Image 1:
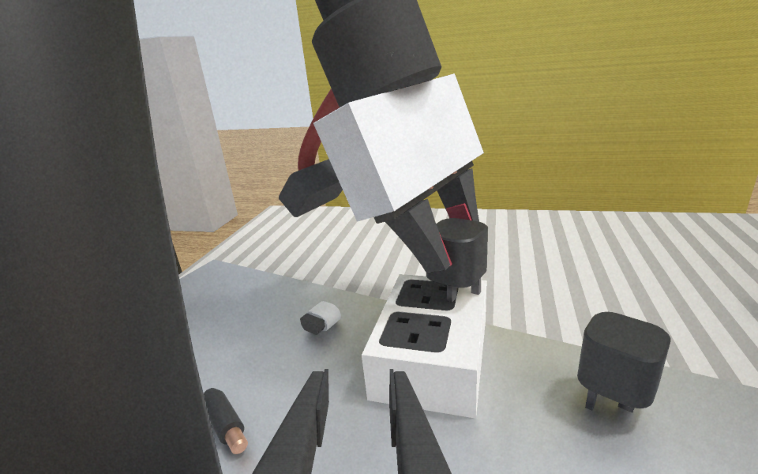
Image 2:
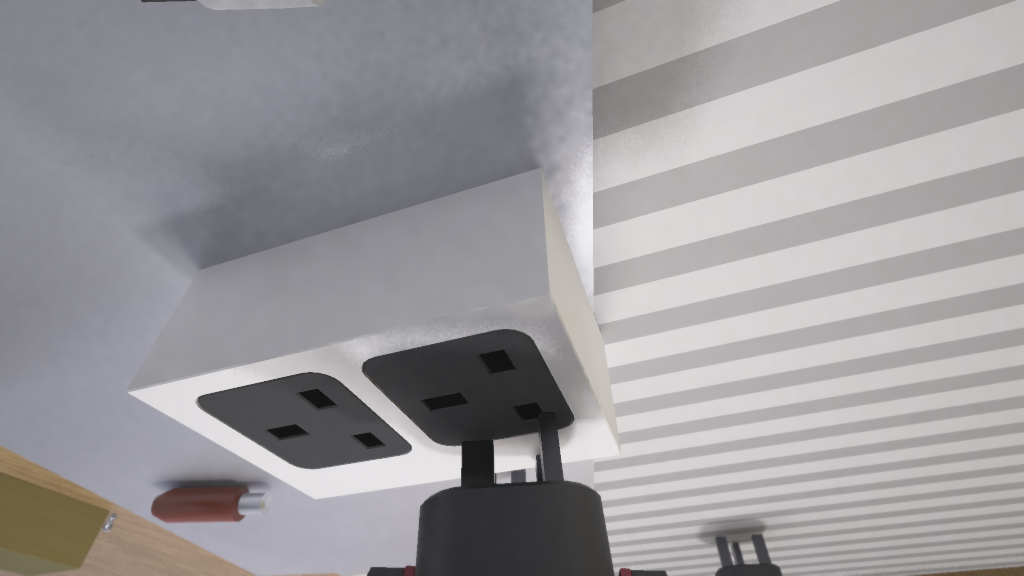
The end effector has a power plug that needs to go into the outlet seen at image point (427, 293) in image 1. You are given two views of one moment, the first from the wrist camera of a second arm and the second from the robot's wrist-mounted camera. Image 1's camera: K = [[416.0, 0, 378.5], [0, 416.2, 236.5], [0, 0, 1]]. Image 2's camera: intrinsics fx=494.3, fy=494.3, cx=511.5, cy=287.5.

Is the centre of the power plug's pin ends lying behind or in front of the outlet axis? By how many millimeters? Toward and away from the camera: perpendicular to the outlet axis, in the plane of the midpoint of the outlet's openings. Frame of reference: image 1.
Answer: 3.5 mm in front

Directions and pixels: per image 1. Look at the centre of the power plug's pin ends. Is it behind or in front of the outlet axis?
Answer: In front

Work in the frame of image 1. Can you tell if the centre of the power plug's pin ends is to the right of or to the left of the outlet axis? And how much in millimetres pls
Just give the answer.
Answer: 21.1 mm right

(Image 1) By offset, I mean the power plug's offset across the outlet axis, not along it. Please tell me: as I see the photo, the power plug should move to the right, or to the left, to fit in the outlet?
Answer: To the left

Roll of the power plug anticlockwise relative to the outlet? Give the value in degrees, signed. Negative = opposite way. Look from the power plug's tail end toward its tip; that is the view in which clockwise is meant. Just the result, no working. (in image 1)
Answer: -19

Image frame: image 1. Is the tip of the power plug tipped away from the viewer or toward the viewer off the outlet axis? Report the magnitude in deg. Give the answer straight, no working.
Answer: 3° toward

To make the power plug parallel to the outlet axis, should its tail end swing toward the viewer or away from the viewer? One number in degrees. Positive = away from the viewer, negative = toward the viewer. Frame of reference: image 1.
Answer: -3

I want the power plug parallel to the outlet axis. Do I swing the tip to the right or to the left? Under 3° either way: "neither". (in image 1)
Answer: neither
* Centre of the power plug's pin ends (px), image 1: (456, 295)
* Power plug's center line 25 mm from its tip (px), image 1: (456, 264)
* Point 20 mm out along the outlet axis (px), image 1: (426, 270)
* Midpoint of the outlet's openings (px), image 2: (475, 397)
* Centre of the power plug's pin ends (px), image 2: (507, 441)
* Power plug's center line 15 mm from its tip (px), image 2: (510, 501)
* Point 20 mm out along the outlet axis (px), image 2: (470, 485)
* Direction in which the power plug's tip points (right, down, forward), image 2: [-0.05, -0.72, 0.69]
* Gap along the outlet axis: 1.0 mm
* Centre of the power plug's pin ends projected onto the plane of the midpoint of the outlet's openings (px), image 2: (507, 437)
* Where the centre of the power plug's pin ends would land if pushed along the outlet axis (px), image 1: (456, 296)
